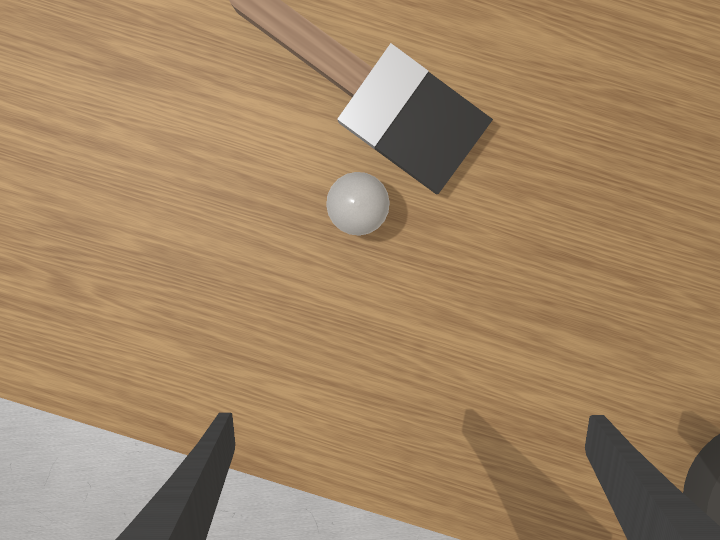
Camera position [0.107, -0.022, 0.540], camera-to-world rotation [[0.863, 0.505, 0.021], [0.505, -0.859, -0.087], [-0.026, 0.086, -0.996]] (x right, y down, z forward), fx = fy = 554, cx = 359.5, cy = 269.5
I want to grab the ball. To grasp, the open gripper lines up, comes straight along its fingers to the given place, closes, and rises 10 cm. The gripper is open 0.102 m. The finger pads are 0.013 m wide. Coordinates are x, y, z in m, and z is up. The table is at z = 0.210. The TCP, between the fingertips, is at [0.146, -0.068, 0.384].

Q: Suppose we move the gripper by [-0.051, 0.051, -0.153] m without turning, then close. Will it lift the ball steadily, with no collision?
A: Yes

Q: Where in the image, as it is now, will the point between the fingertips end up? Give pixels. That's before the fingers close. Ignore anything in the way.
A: [360, 204]

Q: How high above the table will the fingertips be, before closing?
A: 0.020 m

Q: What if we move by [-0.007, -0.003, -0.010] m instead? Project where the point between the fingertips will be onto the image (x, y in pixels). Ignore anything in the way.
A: [382, 415]

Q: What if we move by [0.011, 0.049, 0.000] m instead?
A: [530, 305]

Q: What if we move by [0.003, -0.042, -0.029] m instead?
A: [348, 502]

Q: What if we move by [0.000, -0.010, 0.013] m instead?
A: [393, 479]

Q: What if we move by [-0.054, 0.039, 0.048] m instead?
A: [287, 217]

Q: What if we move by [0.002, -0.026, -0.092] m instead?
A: [370, 405]

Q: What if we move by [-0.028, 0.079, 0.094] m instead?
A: [620, 14]
